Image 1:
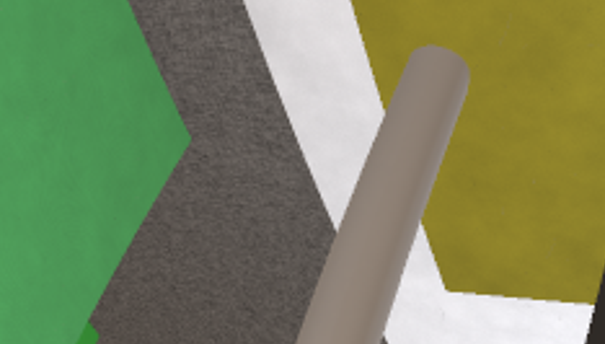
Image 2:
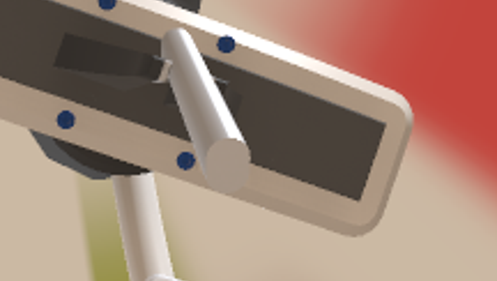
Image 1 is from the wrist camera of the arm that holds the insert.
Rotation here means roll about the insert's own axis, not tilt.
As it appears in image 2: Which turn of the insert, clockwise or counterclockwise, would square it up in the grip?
clockwise
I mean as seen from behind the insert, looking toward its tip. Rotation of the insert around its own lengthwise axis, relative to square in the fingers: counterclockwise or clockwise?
clockwise
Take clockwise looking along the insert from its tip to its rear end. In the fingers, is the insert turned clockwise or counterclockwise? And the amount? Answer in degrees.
counterclockwise, 20°
